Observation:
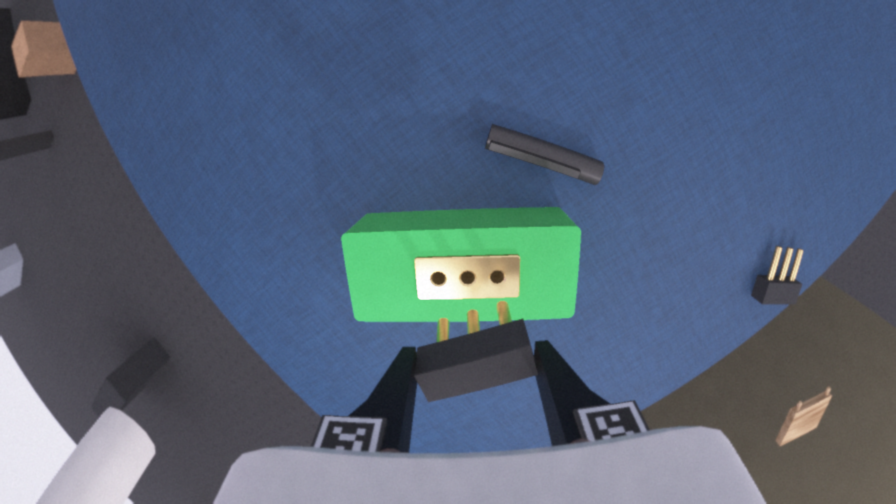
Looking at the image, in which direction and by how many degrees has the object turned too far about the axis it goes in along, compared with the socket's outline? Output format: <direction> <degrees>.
counterclockwise 16
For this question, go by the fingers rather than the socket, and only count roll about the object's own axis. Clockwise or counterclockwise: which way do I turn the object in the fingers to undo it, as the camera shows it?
clockwise
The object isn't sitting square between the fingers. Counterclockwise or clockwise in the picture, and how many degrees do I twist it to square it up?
Clockwise, 16°
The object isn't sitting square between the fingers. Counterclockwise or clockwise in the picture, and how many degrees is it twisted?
Counterclockwise, 16°
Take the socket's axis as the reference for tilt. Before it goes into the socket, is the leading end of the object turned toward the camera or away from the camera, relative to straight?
toward
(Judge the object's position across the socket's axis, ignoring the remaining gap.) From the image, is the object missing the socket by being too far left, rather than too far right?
No
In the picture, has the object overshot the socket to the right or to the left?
It has overshot to the right.
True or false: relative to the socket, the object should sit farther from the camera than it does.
False
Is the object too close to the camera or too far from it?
Too far
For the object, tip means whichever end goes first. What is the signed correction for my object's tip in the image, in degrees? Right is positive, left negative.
3°
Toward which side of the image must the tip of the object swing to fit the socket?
Right
